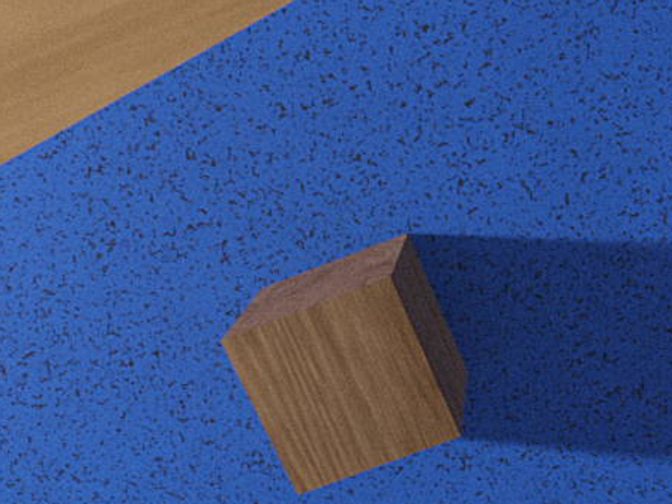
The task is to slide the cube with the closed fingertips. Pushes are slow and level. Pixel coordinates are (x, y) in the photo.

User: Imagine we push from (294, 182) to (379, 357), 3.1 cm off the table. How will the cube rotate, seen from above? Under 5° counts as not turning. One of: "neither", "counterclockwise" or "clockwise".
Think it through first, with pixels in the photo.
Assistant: In the photo, it goes mostly down.
The center of mass is at (355, 358). Projected to the push's height, it's at (352, 365).
The push's line passes right of the center of mass.
Pushing down, right of the center of mass, turns it clockwise.
Answer: clockwise
